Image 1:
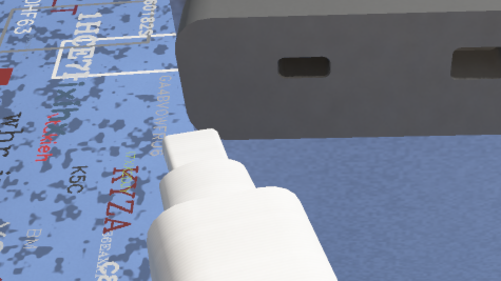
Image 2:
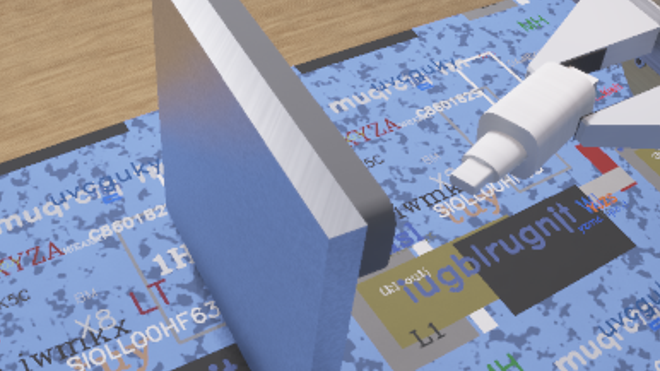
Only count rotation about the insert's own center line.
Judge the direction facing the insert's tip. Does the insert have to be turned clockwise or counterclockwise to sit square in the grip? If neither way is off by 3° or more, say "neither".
Clockwise
